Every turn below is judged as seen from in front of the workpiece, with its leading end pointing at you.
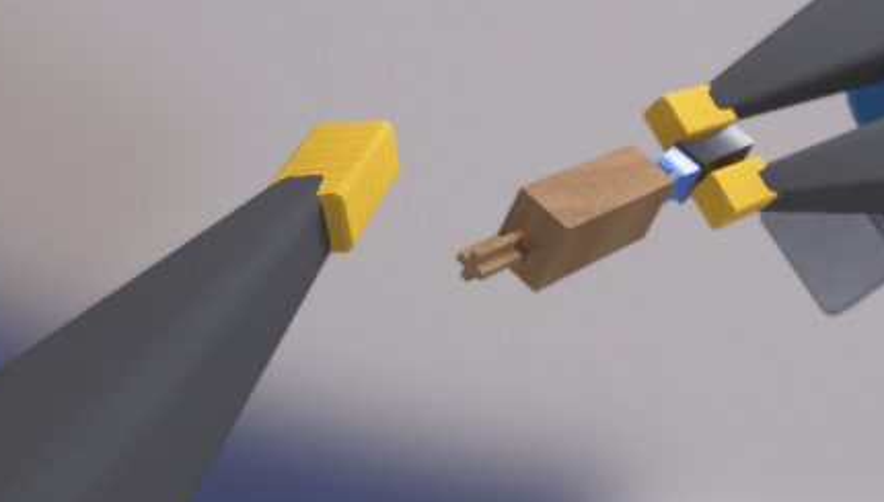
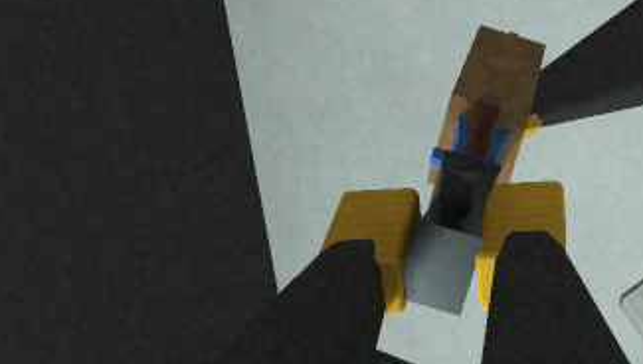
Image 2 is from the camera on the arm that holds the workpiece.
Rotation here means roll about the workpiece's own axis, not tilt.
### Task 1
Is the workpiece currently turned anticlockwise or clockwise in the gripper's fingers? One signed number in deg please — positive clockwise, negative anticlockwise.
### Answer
-20

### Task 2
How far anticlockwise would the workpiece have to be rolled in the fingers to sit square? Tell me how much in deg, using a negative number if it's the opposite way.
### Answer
-20
